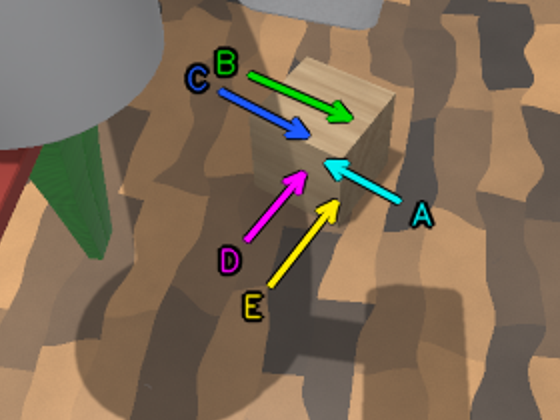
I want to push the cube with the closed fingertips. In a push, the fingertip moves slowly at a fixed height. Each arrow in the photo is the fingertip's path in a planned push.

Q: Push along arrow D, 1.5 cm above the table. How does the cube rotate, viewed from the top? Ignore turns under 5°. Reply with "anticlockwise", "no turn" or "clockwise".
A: no turn
